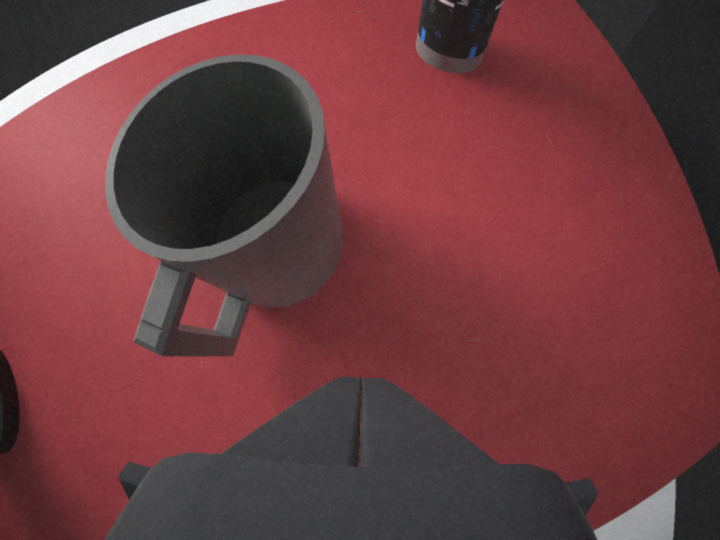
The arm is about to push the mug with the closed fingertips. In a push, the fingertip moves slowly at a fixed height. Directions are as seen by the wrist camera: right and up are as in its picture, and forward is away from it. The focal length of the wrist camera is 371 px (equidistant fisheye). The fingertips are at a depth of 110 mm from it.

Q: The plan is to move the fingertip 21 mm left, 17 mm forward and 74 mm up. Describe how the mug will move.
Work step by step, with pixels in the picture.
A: The push goes from [361, 389] to [302, 162].
In the picture, it goes mostly up.
The center of mass is at [247, 223]. Projected to the push's height, it's at [222, 194].
The push's line passes right of the center of mass.
Pushing up, right of the center of mass, turns it counterclockwise.
Answer: It slides, and turns counterclockwise by about 25° (seen from above).

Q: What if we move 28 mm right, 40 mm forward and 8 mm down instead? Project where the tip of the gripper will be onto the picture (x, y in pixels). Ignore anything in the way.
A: [427, 375]

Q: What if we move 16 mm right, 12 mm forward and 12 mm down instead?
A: [406, 408]

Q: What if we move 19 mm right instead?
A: [423, 387]

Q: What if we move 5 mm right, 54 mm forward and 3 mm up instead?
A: [372, 345]

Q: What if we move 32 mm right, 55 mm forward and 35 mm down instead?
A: [428, 420]

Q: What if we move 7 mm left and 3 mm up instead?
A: [339, 379]

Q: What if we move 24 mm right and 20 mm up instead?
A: [442, 325]
